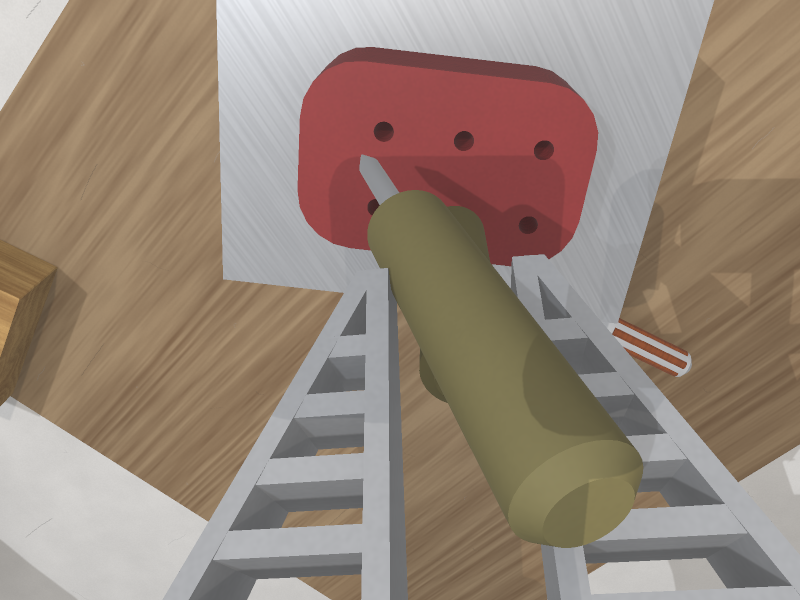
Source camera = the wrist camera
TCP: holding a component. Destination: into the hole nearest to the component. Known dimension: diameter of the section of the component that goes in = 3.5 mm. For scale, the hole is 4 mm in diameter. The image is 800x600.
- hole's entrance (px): (383, 131)
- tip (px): (362, 155)
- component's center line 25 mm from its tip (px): (402, 220)
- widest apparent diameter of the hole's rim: 20 px
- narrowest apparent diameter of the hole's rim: 20 px
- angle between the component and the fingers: 29 degrees
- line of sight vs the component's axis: 25 degrees
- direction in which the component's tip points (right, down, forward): [-0.28, -0.54, 0.80]
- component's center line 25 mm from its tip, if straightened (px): (345, 206)
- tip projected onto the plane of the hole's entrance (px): (371, 128)

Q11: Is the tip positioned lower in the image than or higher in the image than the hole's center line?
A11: higher

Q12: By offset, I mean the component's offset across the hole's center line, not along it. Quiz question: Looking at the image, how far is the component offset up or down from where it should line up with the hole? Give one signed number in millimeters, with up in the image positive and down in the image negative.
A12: +1 mm

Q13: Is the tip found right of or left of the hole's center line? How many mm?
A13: left, 2 mm

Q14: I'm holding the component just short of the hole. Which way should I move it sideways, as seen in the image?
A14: Right.

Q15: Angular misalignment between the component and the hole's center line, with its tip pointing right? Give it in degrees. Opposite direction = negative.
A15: -18

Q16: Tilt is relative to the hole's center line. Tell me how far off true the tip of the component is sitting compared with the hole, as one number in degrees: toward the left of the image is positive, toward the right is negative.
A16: 18°

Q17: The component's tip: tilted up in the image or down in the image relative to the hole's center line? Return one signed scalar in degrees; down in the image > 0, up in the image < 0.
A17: -6

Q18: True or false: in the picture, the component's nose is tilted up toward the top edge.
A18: True
